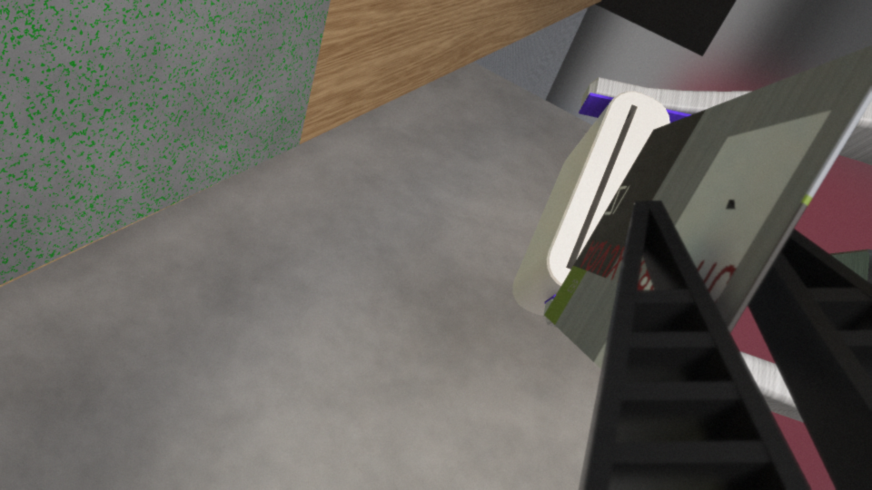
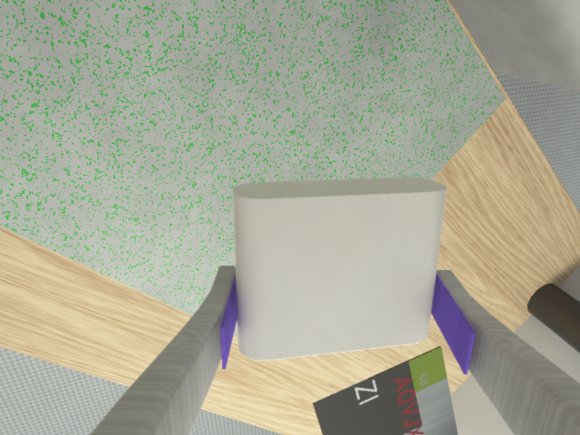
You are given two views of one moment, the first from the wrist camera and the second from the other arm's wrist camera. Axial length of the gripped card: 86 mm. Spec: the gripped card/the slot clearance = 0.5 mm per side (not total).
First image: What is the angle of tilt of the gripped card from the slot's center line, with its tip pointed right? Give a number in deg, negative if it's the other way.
4
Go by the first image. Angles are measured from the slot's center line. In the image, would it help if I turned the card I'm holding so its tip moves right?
No
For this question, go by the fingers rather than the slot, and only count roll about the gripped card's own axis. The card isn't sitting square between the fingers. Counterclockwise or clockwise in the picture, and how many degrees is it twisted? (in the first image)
Clockwise, 30°
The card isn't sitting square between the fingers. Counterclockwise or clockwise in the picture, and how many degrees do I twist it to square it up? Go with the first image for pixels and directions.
Counterclockwise, 30°
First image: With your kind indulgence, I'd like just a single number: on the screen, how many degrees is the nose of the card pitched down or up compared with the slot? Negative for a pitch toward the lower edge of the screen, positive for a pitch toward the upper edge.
+15°
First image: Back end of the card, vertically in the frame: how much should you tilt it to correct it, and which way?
15°, up
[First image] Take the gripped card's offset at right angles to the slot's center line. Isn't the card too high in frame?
No
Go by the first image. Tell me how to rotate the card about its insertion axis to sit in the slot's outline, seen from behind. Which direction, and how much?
Counterclockwise, 5 degrees
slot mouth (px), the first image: (603, 184)
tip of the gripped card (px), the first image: (599, 223)
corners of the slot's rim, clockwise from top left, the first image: (631, 105), (637, 108), (572, 268), (566, 265)
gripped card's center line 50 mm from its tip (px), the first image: (672, 228)
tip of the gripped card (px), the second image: (378, 373)
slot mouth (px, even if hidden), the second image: (331, 332)
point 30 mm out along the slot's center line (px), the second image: (328, 402)
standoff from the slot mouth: 20.8 mm
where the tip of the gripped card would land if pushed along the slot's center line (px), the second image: (383, 325)
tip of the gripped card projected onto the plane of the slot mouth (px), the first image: (576, 241)
